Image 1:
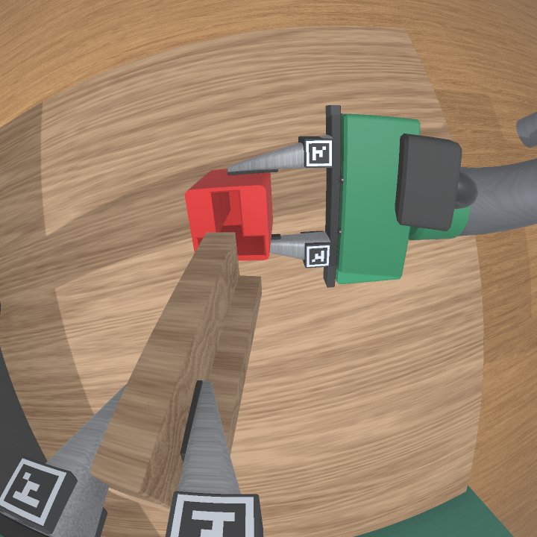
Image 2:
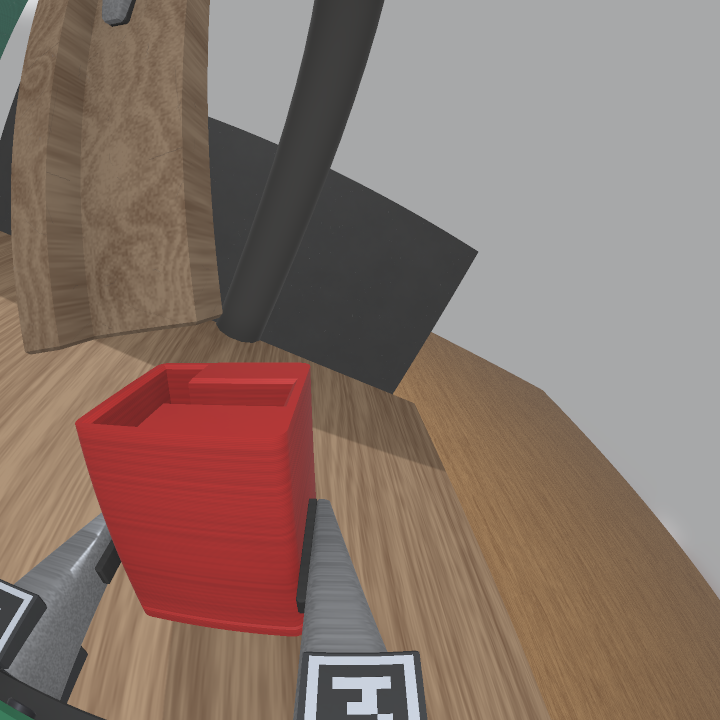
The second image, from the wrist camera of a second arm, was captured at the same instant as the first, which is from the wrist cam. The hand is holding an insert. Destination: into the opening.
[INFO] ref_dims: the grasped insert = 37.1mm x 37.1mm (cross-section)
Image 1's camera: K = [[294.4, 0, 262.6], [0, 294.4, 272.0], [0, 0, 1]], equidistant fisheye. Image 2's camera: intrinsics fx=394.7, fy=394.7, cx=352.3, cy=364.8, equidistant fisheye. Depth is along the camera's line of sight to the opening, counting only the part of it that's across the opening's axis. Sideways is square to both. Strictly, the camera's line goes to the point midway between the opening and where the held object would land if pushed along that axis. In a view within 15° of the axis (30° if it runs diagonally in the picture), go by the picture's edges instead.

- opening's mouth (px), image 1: (227, 225)
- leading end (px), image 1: (225, 262)
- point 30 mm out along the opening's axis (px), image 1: (216, 250)
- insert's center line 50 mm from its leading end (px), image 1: (197, 334)
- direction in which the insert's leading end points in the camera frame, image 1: [0.12, -0.59, 0.80]
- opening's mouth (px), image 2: (204, 390)
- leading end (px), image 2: (137, 330)
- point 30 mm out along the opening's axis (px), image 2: (193, 248)
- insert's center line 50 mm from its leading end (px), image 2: (124, 118)
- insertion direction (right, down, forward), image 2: [0.00, 0.96, 0.28]
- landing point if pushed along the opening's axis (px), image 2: (145, 387)
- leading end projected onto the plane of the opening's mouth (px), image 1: (229, 251)
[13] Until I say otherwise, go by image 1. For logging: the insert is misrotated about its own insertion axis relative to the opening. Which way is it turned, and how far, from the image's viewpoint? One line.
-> clockwise 2 degrees
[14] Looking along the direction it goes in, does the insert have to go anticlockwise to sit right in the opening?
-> Yes
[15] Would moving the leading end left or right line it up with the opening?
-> left
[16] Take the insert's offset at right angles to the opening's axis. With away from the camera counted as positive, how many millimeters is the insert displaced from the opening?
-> 14 mm
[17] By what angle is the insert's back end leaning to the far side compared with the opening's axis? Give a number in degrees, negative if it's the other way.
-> 6
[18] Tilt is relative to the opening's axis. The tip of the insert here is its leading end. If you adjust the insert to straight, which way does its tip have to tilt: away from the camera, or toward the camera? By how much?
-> Away from the camera, 6 degrees
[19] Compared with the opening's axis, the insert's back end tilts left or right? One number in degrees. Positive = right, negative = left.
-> -1
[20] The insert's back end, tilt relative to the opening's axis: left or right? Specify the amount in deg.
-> left, 1°
